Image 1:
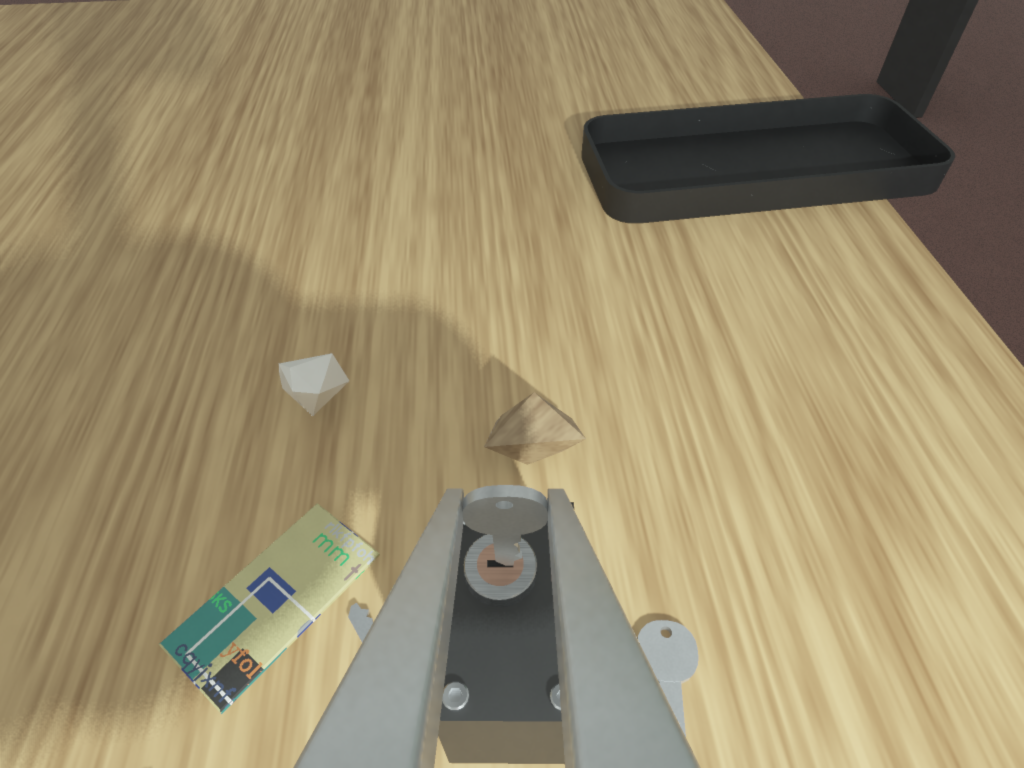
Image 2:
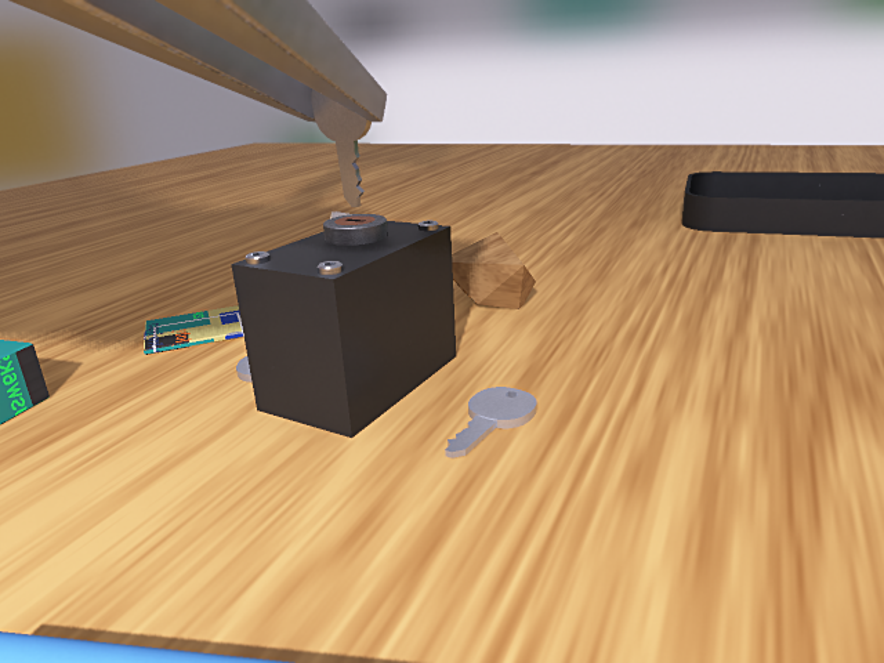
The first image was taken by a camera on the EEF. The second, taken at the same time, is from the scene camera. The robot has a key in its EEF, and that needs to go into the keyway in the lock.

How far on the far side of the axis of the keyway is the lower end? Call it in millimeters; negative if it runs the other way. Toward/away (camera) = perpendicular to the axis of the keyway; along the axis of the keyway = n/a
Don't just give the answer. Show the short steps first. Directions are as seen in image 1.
Image 1: lower end at [509, 561], keyway at [500, 563]
Image 2: lower end at [356, 206], keyway at [354, 220]
Let g be the gap along the axis, d the offset away from image 1's camera, and s the offset to the right in image 1
s ≈ 2.6 mm
In image 1 it looks 0.3 mm out along the axis: 0.44 g + 0.9 d - 0.01 s = 0.3
In image 2 it looks 4.4 mm out along the axis: 0.98 g + 0.17 d - 0.12 s = 4.4
Solving: g = 5.2 mm, d = -2.2 mm
Final answer: -2.2
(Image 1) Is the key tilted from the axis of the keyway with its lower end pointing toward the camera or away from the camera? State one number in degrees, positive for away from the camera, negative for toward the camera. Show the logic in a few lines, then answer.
If it were straight, the key would be seen about 26° from end-on
It's seen about 23° from end-on
Its rear end leans 26 - 23 = 3° toward the camera, so its lower end points away from the camera
Final answer: +3
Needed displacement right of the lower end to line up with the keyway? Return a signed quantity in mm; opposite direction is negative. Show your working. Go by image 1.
Lower end at [509, 561], keyway at [500, 563]
Gap along the axis ≈ 5.1 mm
Pushed straight in, it lands at [509, 570]
Its miss has a component of 9.1 px right
Scale that way ≈ 3.55 px/mm
Offset = 9.1 / 3.55 = 2.6 mm
Final answer: -2.6
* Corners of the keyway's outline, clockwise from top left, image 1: [487, 560], [513, 560], [513, 567], [486, 567]
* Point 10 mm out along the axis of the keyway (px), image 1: [499, 547]
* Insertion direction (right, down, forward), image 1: [0.01, 0.65, 0.76]
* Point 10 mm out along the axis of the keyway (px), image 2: [351, 189]
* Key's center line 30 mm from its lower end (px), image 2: [341, 108]
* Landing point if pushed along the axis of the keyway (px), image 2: [357, 222]
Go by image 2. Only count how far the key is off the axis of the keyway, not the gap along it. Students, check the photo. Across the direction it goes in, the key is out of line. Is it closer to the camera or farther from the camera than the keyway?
Closer
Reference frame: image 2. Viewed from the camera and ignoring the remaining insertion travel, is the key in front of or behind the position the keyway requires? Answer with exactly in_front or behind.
in_front
